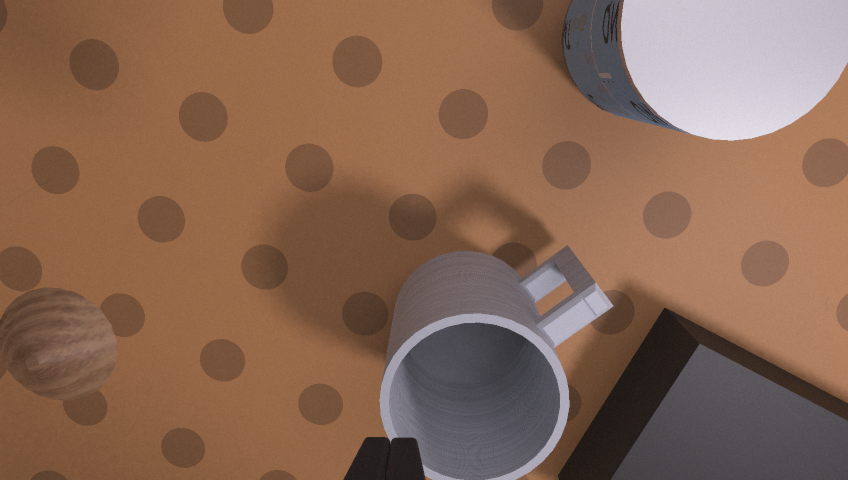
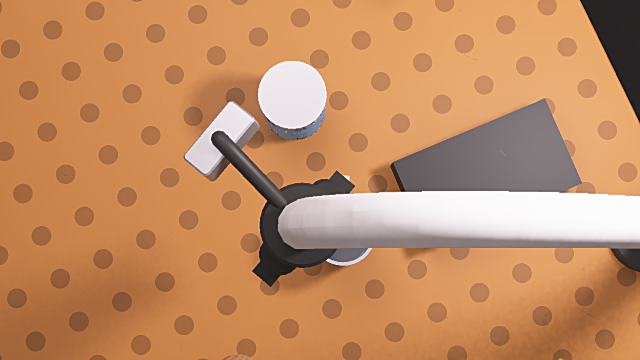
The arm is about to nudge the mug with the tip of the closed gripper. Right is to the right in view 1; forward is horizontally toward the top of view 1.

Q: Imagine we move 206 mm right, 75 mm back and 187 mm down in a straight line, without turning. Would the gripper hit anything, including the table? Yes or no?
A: Yes
